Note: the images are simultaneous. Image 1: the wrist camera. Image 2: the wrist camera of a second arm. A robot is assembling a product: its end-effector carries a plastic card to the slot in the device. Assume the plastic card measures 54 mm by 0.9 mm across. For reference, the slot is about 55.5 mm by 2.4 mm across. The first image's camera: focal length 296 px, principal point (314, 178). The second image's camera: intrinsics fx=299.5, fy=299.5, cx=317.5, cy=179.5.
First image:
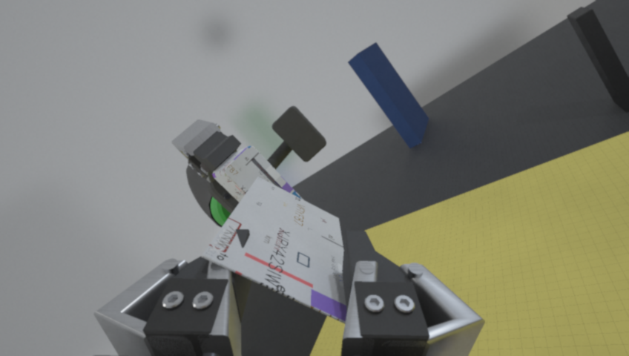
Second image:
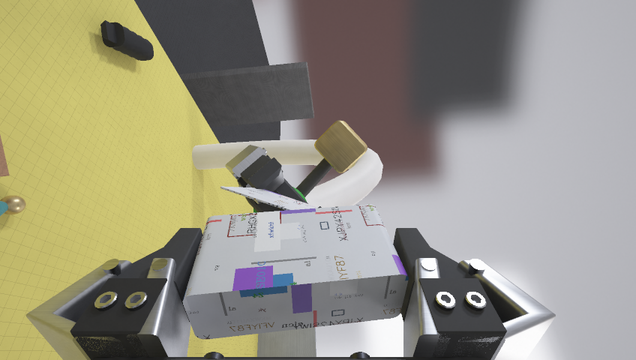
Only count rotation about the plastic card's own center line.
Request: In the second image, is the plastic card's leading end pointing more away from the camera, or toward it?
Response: toward
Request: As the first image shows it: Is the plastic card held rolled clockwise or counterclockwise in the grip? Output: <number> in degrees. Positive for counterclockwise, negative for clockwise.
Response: -28
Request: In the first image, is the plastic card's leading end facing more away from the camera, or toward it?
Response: away
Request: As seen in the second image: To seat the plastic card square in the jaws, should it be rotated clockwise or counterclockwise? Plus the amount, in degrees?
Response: clockwise, 28 degrees
